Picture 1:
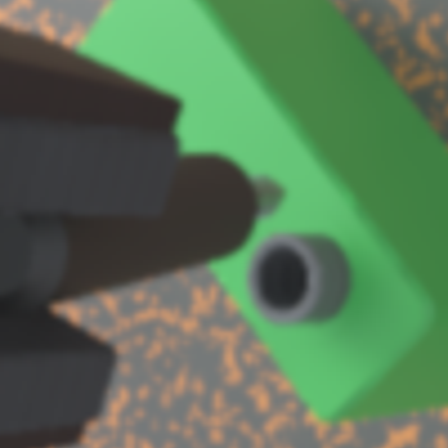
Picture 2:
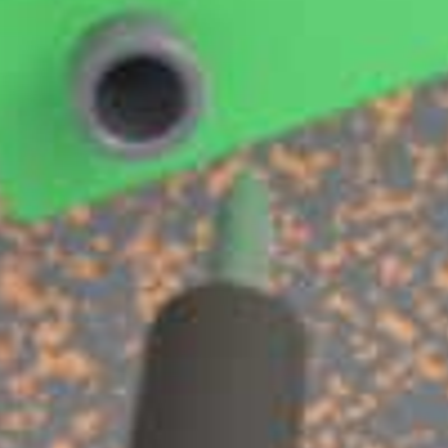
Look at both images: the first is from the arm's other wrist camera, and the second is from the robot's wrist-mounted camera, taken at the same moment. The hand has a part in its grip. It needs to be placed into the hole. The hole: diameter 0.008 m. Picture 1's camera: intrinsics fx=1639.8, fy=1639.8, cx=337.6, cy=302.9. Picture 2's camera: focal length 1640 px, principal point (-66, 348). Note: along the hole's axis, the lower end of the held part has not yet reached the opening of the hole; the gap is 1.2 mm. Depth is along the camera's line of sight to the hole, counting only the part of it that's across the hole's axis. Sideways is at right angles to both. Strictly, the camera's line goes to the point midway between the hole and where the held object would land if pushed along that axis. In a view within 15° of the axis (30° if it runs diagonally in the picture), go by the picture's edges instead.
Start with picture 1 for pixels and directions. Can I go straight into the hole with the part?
No. Tilt the part's tail end 6 degrees up in the image and 16 degrees farther from the camera, pivoting on its leading end. Move the part 10 mm down in the image and 1 mm farther from the camera. Then push it straight in.
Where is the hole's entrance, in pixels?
(281, 278)
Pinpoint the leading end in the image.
(284, 191)
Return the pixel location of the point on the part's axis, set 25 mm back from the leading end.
(200, 208)
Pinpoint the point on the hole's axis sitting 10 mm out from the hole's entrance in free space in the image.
(229, 279)
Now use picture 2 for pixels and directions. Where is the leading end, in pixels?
(248, 161)
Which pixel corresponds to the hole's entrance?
(139, 101)
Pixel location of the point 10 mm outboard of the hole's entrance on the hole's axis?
(151, 148)
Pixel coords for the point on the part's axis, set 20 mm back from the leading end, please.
(230, 316)
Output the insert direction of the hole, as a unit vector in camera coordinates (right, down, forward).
[0.01, -0.50, 0.87]
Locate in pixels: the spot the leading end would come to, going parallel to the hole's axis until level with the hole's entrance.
(246, 156)
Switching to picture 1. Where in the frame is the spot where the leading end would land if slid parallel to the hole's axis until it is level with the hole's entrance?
(290, 192)
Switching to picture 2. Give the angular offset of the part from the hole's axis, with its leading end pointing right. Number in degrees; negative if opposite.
+15
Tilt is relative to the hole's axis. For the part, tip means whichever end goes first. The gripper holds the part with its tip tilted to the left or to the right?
The tip is tilted to the right.
